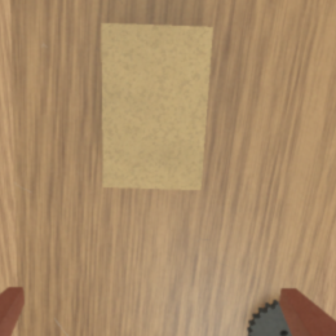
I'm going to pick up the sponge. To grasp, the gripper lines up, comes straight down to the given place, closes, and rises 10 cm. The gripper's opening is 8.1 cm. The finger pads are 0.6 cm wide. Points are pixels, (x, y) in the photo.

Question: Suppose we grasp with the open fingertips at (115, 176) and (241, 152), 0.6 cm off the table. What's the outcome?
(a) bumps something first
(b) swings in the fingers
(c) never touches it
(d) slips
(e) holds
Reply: a
